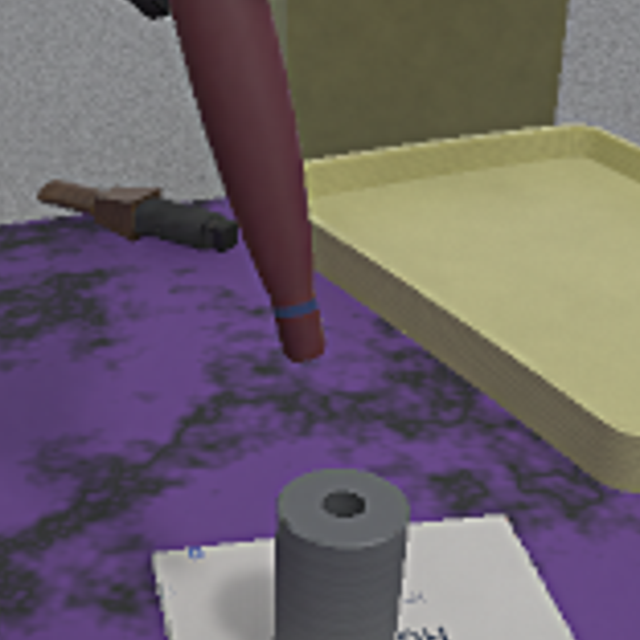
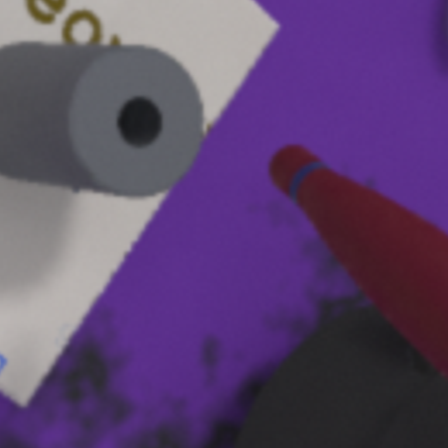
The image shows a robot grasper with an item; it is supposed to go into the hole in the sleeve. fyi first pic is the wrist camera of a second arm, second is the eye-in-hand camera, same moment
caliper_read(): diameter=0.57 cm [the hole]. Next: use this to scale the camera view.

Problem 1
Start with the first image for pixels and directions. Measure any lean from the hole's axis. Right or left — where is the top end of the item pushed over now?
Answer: It is pushed over to the left.
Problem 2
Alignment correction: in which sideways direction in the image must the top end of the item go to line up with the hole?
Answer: Right
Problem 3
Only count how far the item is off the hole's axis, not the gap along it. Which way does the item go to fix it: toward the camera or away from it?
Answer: Away from the camera, 1.7 mm.
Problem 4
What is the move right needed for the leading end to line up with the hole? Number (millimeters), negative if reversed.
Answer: 5.4
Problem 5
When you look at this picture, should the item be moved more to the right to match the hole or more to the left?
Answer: right
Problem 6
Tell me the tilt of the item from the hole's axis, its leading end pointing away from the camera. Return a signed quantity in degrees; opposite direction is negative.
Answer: -15
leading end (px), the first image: (306, 357)
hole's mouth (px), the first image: (343, 504)
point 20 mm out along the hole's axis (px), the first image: (351, 371)
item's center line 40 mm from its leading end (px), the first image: (224, 25)
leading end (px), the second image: (286, 162)
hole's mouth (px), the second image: (140, 122)
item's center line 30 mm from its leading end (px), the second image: (440, 294)
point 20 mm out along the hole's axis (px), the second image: (235, 131)
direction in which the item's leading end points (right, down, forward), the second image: [-0.57, -0.48, 0.67]
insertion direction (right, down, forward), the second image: [-0.66, -0.13, 0.74]
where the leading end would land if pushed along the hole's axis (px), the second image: (175, 150)
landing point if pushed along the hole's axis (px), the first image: (301, 510)
